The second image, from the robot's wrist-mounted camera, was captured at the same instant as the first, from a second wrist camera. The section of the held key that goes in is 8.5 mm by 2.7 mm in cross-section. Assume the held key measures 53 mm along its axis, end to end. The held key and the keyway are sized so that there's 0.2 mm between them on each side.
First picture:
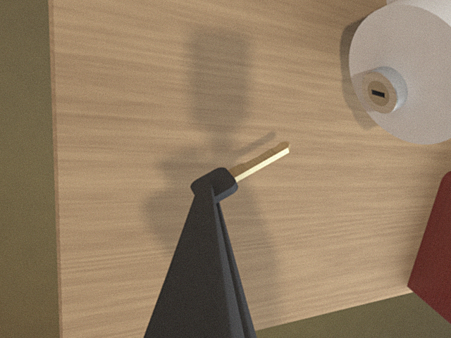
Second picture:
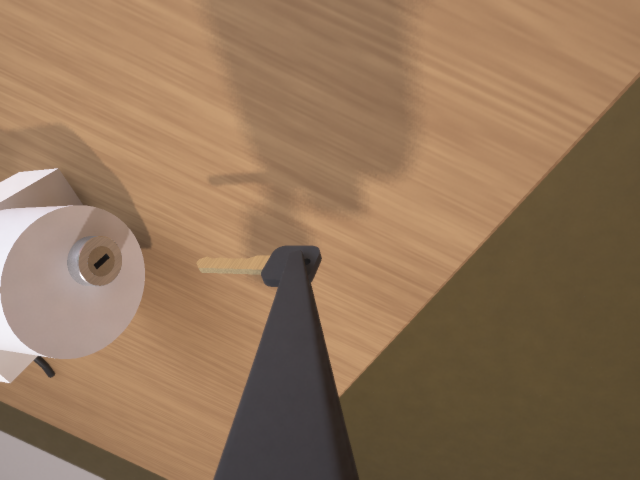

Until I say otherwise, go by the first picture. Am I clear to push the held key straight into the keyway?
Yes. It's lined up and straight, so slide it straight in.
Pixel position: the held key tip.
[288, 144]
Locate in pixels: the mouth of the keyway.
[378, 93]
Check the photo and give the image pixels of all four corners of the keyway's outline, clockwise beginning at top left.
[371, 89], [384, 92], [385, 98], [371, 94]
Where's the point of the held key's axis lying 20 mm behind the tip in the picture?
[254, 163]
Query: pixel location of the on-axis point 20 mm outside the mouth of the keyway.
[347, 110]
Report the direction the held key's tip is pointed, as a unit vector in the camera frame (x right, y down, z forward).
[0.86, -0.48, 0.14]
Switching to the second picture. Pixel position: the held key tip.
[199, 263]
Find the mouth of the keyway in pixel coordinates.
[101, 261]
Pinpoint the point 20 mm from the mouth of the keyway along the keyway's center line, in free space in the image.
[133, 262]
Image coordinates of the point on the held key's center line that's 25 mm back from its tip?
[250, 264]
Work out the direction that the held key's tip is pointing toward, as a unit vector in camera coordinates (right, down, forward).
[-0.94, 0.00, 0.35]
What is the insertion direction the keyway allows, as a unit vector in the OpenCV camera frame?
[-0.94, 0.00, 0.35]
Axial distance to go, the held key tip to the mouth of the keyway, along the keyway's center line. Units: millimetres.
56.5 mm
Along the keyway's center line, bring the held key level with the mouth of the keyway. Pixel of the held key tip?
[101, 261]
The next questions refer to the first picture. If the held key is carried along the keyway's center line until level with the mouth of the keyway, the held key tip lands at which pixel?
[378, 93]
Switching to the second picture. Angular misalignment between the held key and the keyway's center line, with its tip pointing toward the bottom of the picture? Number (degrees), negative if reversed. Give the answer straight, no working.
0
